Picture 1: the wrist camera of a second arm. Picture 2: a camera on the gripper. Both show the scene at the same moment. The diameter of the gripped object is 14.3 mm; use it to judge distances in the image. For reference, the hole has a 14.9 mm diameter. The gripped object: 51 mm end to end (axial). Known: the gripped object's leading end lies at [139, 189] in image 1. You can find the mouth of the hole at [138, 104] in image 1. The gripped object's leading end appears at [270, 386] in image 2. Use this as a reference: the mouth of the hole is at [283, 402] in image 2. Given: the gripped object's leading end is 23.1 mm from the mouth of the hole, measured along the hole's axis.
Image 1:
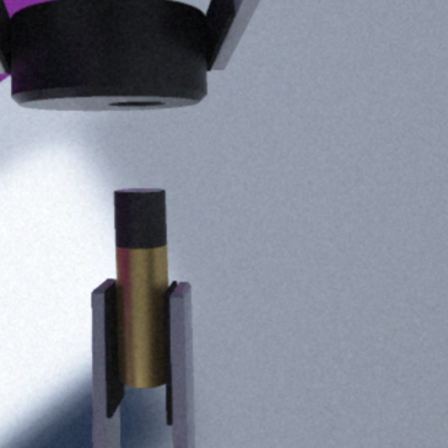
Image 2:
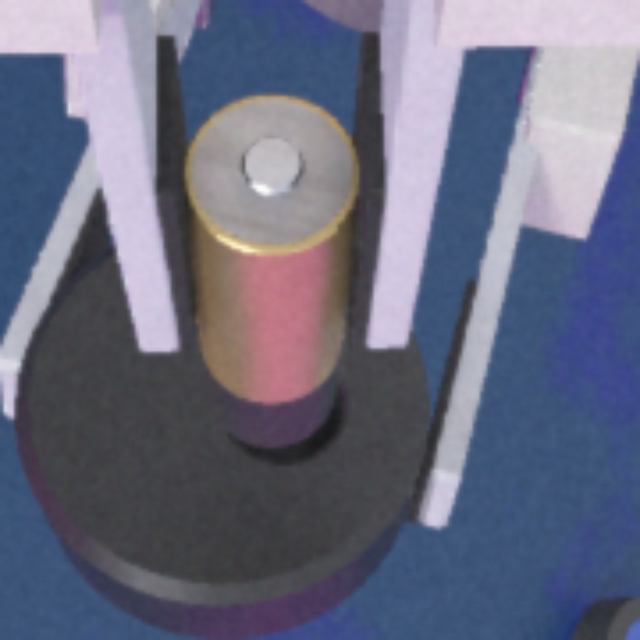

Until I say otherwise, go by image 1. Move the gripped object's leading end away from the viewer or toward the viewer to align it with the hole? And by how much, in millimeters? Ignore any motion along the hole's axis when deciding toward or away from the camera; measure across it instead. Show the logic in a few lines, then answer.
Image 1: tip at [139, 189], hole at [138, 104]
Image 2: tip at [270, 386], hole at [283, 402]
Let g be the gap along the axis, d the offset away from image 1's camera, and s the offset to the right in image 1
s ≈ -0.1 mm
In image 1 it looks 23.5 mm out along the axis: 1.0 g + 0.08 d = 23.5
In image 2 it looks 1.8 mm out along the axis: 0.34 g - 0.92 d - 0.19 s = 1.8
Solving: g = 23.0 mm, d = 6.6 mm
Answer: Toward, 6.6 mm
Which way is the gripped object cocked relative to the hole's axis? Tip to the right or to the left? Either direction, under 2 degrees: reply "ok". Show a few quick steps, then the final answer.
Tip at [139, 189]
50 mm back along its center line: [145, 378]
If it were straight, that would be at [143, 378]
The difference has a component of 1.9 px to the right
At about 3.73 px/mm, that's 1.9 / 3.73 = 0.5 mm
Its back end leans asin(0.5 / 50) = 1° that way, so its tip points to the left
Answer: ok
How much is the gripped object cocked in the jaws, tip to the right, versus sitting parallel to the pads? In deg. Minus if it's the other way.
-1
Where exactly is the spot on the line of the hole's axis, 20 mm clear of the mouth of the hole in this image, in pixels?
[139, 179]
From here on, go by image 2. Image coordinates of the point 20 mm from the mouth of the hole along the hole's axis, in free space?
[284, 342]
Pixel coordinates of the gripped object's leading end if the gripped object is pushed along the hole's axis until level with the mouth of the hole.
[271, 452]
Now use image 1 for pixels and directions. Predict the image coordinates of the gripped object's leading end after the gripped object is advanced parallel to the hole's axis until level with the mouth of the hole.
[137, 105]
